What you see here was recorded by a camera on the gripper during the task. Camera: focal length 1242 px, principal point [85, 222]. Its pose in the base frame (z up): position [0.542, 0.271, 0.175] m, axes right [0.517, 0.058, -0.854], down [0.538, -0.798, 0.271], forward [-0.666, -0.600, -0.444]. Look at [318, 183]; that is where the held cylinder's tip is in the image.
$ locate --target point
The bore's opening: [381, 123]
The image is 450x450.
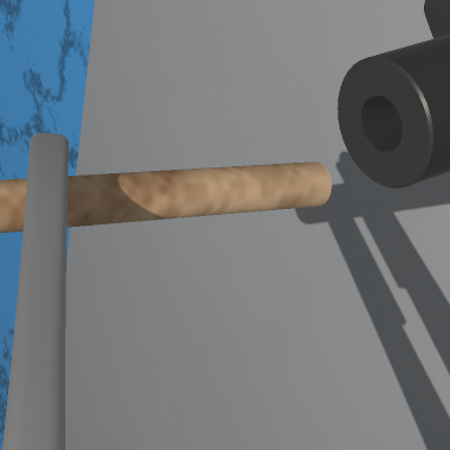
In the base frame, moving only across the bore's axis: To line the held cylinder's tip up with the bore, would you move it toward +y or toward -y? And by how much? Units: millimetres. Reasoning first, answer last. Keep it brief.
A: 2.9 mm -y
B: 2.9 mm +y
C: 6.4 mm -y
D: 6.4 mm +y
Move toward the bottom of the picture ≈ -5.6 mm, along [0.68, -0.73, 0.00]
Move away from the viewer ≈ -3.4 mm, along [-0.73, -0.68, 0.00]
y: -5.6 × -0.73 + -3.4 × -0.68 = 6.4 mm
So: D
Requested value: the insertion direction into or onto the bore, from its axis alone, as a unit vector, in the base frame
[0.00, 0.00, -1.00]
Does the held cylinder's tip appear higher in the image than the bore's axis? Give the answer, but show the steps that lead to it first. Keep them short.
Tip at [318, 183], bore at [381, 123]
Gap along the axis ≈ 12.0 mm
Pushed straight in, it lands at [378, 163]
Its miss has a component of 36.9 px toward the bottom of the picture
Scale that way ≈ 6.6 px/mm
Offset = 36.9 / 6.6 = 5.6 mm
So: no
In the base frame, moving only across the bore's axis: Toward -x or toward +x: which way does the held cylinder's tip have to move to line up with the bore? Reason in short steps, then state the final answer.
Move toward the bottom of the picture ≈ -5.6 mm, along [0.68, -0.73, 0.00]
Move away from the viewer ≈ -3.4 mm, along [-0.73, -0.68, 0.00]
x: -5.6 × 0.68 + -3.4 × -0.73 = -1.3 mm
So: -x
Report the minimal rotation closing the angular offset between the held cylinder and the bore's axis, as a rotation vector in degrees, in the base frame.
[13, 2, 0]
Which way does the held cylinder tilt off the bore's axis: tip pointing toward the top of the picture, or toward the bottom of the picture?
down
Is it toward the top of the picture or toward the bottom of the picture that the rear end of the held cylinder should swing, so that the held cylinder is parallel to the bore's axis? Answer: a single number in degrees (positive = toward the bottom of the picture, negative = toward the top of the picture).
11
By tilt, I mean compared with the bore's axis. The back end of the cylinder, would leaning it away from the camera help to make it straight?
Yes
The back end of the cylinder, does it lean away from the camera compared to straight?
No
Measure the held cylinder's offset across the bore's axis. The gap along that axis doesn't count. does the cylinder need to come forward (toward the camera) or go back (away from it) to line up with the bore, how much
forward, 3.4 mm
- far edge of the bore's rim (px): [363, 130]
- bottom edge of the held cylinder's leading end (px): [321, 202]
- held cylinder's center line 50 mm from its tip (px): [26, 204]
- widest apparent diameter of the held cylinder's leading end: 39 px
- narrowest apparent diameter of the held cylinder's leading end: 27 px
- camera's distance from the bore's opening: 19.2 cm
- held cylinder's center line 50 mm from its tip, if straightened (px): [22, 282]
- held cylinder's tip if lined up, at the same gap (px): [319, 143]
